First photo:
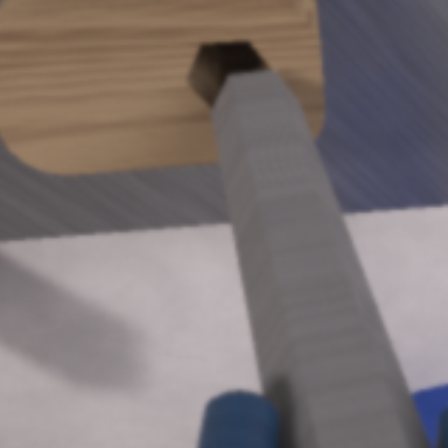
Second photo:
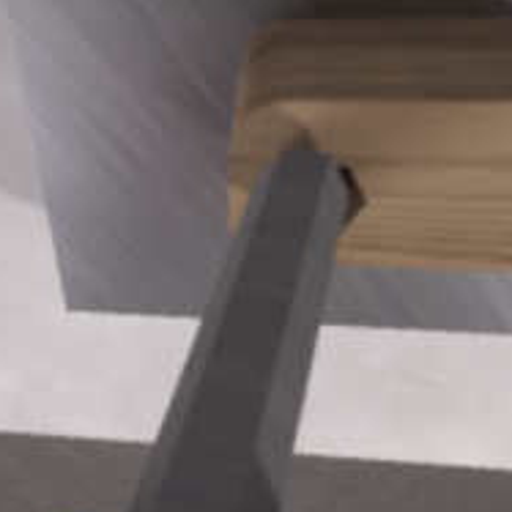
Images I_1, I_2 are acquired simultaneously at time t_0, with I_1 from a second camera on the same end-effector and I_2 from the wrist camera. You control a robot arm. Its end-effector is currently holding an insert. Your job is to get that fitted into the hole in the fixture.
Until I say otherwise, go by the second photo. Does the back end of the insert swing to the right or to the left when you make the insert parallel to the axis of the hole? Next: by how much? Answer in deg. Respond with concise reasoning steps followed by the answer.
Tip at (301, 184)
50 mm back along its center line: (244, 376)
If it were straight, that would be at (306, 376)
The difference has a component of 62.1 px to the left
At about 7.27 px/mm, that's 62.1 / 7.27 = 8.5 mm
Its back end leans asin(8.5 / 50) = 10° that way, so its tip points to the right
So: 10 degrees right
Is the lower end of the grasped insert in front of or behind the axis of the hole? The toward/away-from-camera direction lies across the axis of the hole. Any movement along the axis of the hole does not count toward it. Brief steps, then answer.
The second photo: tip at (301, 184), hole at (320, 201)
The first photo: tip at (254, 104), hole at (230, 77)
Let g be the gap along the axis, d the offset away from the second photo's camera, and s the offset to the right in the second photo
s ≈ -3.4 mm
In the second photo it looks -3.5 mm out along the axis: 0.54 g + 0.84 d + 0.02 s = -3.5
In the first photo it looks 4.7 mm out along the axis: 0.51 g - 0.8 d + 0.3 s = 4.7
Solving: g = 2.4 mm, d = -5.6 mm
So: In front
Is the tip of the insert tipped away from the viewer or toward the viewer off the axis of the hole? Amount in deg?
1 degree toward
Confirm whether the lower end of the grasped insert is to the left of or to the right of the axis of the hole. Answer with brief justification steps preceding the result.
Tip at (301, 184), hole at (320, 201)
Gap along the axis ≈ 2.4 mm
Pushed straight in, it lands at (301, 177)
Its miss has a component of 18.1 px to the left
Scale that way ≈ 5.28 px/mm
Offset = 18.1 / 5.28 = 3.4 mm
So: Left
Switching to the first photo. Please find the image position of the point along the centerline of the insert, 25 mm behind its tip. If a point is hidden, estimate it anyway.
(274, 176)
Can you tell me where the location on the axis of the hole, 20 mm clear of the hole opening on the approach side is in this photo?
(224, 135)
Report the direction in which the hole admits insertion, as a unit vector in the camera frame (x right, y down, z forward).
[-0.06, -0.65, 0.76]
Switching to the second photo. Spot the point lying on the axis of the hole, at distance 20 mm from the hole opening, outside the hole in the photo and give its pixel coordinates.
(324, 263)
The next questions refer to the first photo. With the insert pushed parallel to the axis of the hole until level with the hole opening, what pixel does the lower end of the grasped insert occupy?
(254, 98)
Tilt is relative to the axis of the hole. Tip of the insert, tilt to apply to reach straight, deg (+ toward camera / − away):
4°
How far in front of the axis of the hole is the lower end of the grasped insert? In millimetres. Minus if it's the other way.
-4.3
